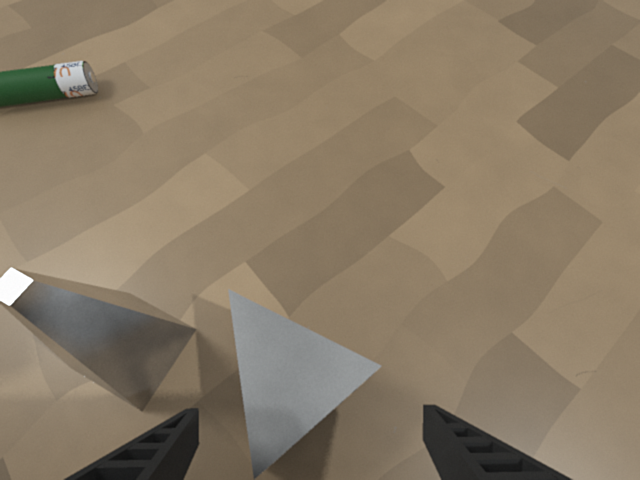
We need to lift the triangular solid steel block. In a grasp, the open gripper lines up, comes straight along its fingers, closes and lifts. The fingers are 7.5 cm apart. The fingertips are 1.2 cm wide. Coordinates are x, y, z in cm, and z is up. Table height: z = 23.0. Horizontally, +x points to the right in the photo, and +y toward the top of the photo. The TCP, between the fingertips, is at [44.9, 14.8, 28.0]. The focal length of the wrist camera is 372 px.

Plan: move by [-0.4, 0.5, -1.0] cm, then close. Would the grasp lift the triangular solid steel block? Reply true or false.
false

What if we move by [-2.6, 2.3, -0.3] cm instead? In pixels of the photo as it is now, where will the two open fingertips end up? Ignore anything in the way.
[138, 355] and [342, 352]

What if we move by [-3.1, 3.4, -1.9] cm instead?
[147, 336] and [327, 334]

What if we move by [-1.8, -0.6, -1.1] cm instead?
[153, 447] and [366, 443]

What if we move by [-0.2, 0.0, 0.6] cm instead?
[187, 425] and [422, 421]

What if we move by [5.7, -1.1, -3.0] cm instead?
[360, 459] and [547, 455]

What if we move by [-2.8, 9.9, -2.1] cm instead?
[182, 207] and [331, 207]
